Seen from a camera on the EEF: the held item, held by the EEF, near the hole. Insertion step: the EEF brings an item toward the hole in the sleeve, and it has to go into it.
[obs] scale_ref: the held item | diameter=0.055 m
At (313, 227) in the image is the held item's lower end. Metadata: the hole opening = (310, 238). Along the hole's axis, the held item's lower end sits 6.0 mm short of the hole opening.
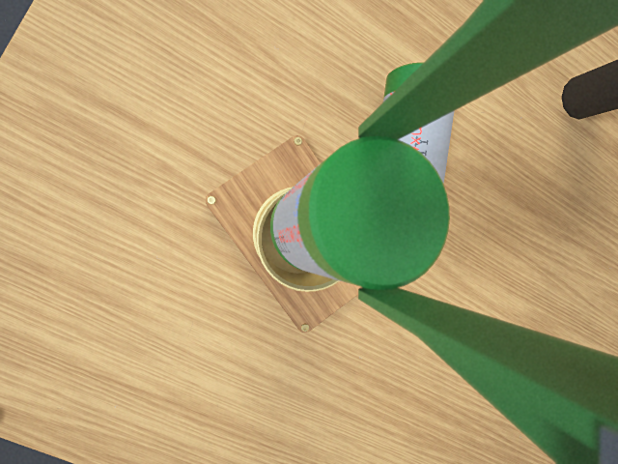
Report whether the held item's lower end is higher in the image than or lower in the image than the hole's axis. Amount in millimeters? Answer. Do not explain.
higher, 8 mm

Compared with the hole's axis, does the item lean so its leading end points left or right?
left

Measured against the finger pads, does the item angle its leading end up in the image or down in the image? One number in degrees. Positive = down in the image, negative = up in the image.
3
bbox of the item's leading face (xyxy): [273, 187, 350, 268]
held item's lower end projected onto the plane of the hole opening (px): (311, 227)

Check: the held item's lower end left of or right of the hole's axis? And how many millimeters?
right, 1 mm
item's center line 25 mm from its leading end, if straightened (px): (321, 230)

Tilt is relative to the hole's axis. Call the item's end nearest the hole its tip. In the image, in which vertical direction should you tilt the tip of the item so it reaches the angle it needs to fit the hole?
Up

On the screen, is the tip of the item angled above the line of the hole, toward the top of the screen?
No
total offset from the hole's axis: 8 mm
